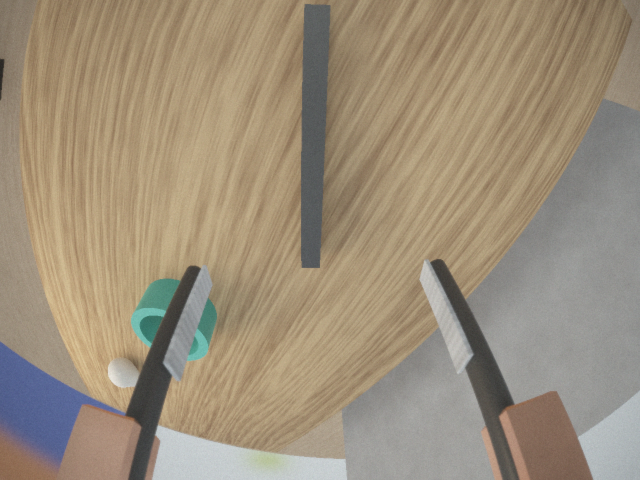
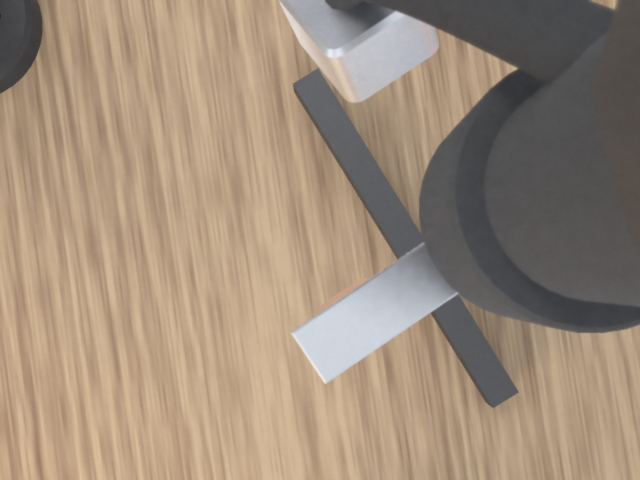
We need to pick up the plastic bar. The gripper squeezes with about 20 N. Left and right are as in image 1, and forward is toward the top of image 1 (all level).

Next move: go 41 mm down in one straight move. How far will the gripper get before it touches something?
All the way
